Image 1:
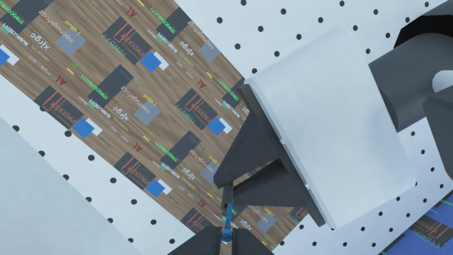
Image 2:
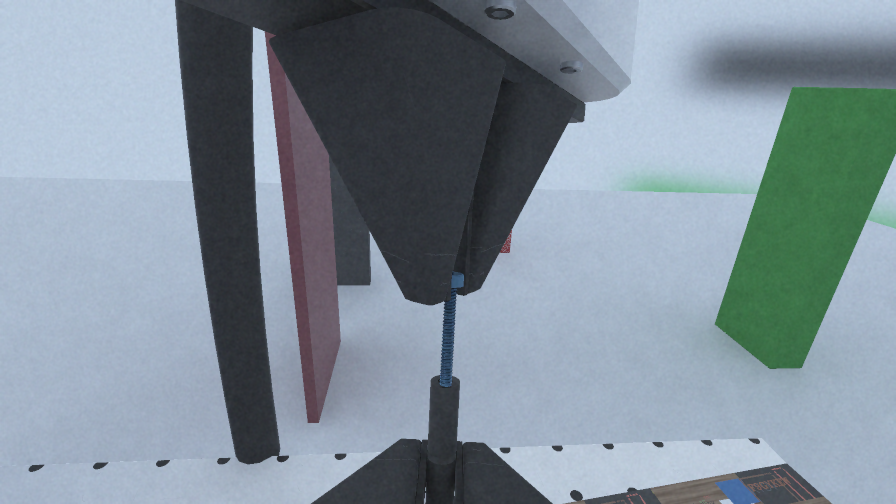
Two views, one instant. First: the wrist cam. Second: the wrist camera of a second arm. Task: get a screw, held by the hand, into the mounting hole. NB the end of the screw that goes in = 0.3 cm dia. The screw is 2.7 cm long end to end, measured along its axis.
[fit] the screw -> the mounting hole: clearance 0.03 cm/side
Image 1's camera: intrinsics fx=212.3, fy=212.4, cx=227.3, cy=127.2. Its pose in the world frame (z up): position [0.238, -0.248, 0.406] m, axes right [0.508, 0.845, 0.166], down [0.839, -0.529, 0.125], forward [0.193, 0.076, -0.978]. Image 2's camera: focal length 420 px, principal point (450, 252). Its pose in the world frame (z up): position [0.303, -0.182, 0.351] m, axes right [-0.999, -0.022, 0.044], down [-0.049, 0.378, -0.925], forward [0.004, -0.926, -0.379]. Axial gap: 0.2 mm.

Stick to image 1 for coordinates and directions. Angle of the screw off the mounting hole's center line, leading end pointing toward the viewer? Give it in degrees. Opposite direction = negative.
1
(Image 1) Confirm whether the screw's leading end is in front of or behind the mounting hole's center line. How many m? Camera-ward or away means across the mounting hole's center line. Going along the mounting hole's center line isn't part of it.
0.001 m in front
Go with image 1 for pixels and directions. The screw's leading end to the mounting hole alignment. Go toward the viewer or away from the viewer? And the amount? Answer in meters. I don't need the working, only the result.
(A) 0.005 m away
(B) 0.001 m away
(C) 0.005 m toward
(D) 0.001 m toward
B
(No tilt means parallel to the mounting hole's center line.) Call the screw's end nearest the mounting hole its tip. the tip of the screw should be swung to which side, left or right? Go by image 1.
left
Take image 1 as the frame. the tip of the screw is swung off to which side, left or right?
right
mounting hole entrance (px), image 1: (226, 206)
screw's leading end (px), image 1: (229, 204)
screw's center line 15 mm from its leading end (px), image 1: (228, 221)
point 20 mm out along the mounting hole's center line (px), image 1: (224, 229)
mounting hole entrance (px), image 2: (445, 381)
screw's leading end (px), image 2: (445, 384)
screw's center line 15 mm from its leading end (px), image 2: (449, 323)
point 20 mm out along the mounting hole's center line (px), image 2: (449, 300)
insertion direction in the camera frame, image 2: [-0.05, 0.99, 0.15]
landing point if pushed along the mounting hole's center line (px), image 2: (445, 385)
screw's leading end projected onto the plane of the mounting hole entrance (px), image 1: (229, 204)
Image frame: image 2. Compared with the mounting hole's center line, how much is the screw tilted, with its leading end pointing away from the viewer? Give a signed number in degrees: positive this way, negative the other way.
-2
